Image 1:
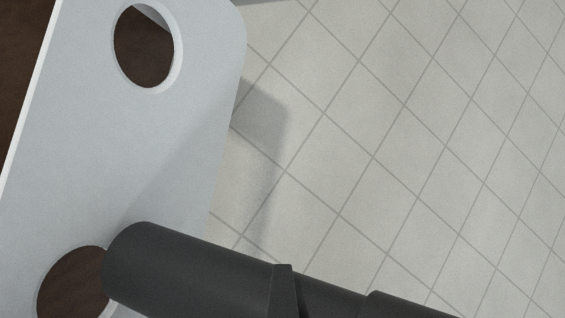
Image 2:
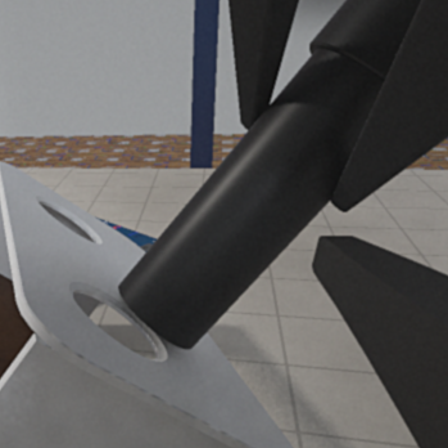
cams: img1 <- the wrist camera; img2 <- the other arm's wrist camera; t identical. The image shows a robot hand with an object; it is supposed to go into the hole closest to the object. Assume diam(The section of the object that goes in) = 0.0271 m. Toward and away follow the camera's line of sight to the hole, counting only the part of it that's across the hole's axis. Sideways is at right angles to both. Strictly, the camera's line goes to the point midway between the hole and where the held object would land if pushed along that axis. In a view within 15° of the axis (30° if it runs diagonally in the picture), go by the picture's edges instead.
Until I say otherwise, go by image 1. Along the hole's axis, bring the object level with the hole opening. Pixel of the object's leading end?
(128, 258)
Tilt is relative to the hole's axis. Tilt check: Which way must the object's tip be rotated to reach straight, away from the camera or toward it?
The tip must be rotated 2.0° away from the camera.
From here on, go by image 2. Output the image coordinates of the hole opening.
(118, 319)
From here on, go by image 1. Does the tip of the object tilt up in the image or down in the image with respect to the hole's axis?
up
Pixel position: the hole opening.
(83, 291)
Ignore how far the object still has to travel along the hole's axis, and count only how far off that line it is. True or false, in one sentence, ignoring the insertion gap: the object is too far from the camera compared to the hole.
True, it is too far from the camera.
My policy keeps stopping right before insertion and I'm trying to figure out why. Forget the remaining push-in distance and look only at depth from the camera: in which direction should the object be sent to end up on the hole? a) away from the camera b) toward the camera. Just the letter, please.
b
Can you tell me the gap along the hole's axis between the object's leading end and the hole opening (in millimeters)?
3
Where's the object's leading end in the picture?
(135, 261)
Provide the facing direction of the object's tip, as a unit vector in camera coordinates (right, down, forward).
[-0.86, -0.17, 0.47]
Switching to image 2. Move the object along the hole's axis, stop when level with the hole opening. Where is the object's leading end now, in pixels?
(148, 324)
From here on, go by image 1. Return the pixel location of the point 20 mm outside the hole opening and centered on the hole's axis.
(129, 309)
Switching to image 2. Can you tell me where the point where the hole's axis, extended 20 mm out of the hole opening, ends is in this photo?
(164, 259)
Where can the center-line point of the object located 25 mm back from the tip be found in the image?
(214, 248)
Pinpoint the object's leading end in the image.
(155, 314)
